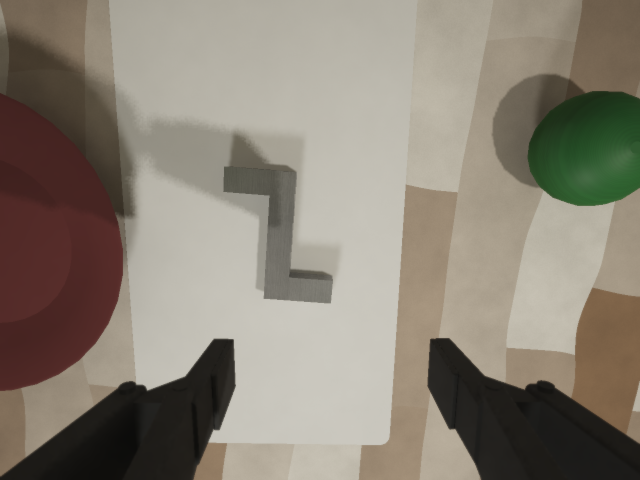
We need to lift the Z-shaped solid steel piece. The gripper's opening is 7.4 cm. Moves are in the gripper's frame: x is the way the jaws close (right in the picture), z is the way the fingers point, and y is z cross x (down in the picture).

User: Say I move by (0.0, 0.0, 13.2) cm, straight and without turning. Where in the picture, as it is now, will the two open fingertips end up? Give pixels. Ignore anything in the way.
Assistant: (273, 271) and (376, 271)

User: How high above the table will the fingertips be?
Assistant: 2.7 cm

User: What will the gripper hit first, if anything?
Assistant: Nothing
